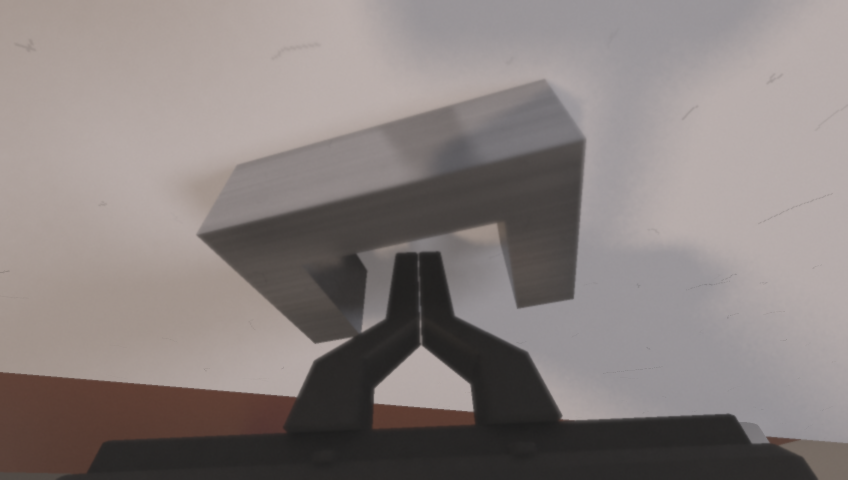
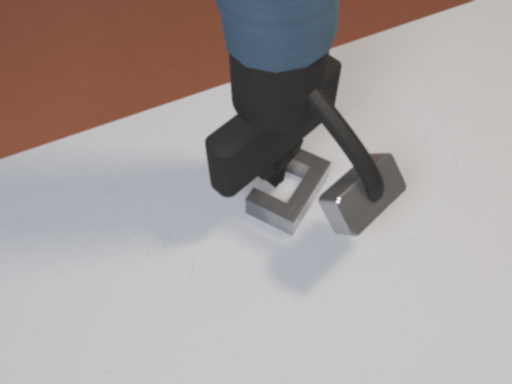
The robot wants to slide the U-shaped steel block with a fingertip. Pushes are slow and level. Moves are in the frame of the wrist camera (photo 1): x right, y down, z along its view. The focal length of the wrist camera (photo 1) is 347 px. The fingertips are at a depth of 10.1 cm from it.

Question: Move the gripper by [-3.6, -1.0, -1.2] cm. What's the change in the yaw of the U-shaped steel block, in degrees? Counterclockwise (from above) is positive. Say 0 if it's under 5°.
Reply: -22

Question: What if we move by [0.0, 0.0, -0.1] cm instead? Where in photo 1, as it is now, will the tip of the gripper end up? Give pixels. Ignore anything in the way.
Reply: [418, 269]

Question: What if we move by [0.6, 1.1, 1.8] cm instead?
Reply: [438, 297]
